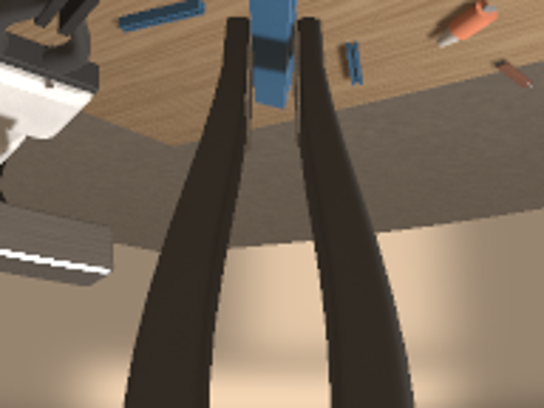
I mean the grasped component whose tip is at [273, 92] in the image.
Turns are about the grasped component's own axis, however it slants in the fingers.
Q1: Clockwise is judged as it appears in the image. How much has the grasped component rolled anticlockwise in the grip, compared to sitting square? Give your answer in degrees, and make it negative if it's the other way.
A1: -14
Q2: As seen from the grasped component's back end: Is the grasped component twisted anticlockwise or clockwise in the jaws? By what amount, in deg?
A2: 14° clockwise
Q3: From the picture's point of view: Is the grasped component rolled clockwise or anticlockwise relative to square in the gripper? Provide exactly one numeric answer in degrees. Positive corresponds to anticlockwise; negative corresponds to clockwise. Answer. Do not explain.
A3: -14
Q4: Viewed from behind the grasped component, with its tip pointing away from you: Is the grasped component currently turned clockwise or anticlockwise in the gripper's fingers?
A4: Clockwise
